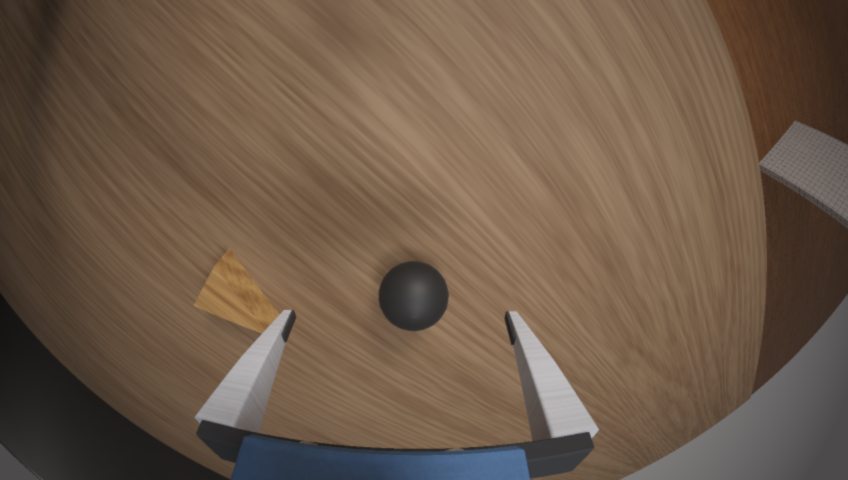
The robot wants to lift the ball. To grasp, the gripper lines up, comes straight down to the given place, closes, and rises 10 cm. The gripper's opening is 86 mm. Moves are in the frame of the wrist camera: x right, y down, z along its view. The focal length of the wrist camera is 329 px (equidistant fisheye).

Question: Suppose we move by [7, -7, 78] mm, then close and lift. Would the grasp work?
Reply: No.

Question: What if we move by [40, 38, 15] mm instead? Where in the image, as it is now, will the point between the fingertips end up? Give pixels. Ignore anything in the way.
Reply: [487, 384]

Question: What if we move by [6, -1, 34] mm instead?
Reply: [415, 298]

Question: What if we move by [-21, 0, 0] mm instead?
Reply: [344, 315]
